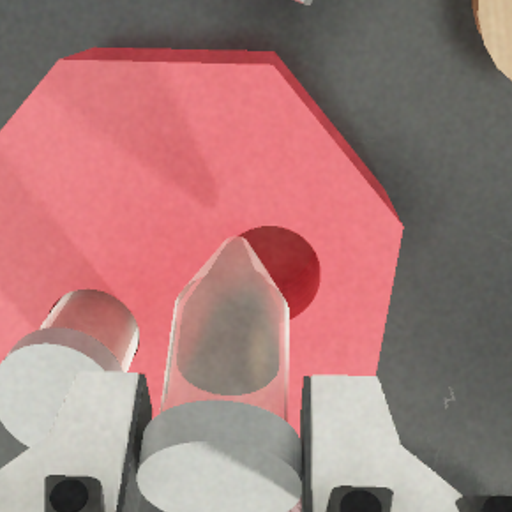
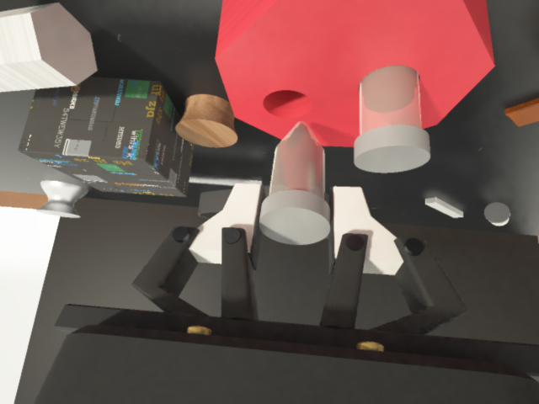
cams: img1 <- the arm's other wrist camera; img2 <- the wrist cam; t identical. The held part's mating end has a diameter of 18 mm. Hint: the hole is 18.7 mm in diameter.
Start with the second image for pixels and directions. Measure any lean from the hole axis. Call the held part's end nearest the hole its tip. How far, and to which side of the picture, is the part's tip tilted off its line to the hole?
2° to the right

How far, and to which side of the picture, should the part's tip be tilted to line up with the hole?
2° to the left

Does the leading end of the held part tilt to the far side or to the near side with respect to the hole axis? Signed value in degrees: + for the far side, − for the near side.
22

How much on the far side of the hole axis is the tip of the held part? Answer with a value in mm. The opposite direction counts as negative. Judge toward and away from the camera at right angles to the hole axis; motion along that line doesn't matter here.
6.8

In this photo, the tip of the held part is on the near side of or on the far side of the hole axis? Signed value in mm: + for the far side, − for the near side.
6.8
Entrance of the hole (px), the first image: [268, 277]
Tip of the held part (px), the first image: [235, 246]
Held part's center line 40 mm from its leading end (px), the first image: [221, 441]
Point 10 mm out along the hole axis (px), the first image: [267, 298]
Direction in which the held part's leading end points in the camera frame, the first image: [0.10, -0.81, 0.58]
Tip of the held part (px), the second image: [301, 125]
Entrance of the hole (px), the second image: [287, 105]
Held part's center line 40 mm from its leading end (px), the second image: [295, 208]
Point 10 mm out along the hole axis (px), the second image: [285, 129]
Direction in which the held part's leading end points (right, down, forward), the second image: [0.10, -0.81, 0.58]
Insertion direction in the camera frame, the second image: [0.06, -0.97, 0.24]
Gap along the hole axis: 4.7 mm
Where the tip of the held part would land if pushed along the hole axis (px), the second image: [302, 115]
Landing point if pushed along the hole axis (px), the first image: [237, 237]
